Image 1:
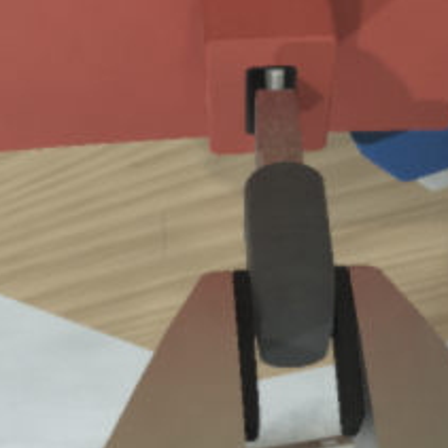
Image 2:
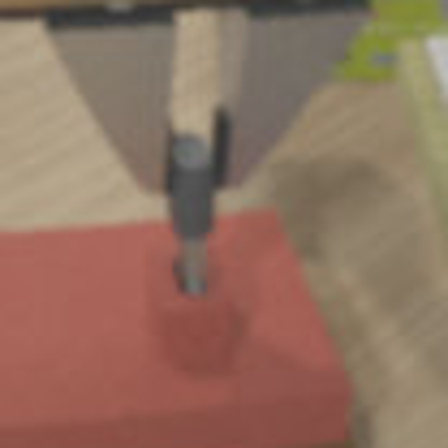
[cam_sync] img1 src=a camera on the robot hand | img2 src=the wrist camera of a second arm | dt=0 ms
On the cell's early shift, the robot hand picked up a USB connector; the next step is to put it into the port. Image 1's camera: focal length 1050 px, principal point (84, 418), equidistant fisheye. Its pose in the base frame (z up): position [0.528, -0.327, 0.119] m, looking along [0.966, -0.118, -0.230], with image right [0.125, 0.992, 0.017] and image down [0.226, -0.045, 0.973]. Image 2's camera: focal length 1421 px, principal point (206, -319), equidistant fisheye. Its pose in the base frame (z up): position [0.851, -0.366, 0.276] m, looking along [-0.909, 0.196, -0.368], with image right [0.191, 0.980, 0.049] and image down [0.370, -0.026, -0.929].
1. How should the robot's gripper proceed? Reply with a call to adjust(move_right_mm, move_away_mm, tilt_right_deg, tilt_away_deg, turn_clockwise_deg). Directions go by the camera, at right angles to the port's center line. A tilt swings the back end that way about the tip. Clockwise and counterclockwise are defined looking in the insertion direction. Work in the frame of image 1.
adjust(-0.1, 0.0, 0, 1, 0)

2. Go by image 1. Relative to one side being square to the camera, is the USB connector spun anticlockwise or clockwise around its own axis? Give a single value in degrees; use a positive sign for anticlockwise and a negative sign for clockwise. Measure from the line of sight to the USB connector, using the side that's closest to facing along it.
-6
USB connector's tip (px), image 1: (273, 120)
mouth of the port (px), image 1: (270, 101)
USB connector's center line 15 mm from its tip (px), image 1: (284, 224)
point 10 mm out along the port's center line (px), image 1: (278, 168)
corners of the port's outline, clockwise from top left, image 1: (249, 69), (292, 67), (288, 130), (249, 132)
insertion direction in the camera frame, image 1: [0.00, -0.93, 0.36]
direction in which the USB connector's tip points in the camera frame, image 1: [0.01, -0.93, 0.38]
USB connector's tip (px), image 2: (189, 265)
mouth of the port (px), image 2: (188, 275)
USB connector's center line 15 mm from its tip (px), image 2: (189, 208)
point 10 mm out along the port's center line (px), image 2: (189, 239)
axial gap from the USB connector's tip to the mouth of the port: 2.9 mm
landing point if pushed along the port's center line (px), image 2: (189, 275)
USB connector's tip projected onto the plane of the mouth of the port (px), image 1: (271, 101)
